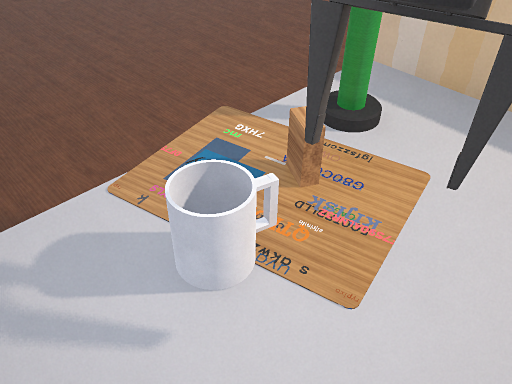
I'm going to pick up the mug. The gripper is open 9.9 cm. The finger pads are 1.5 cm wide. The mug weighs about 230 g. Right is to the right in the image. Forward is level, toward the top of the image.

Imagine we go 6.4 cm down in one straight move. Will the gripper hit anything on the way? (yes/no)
no
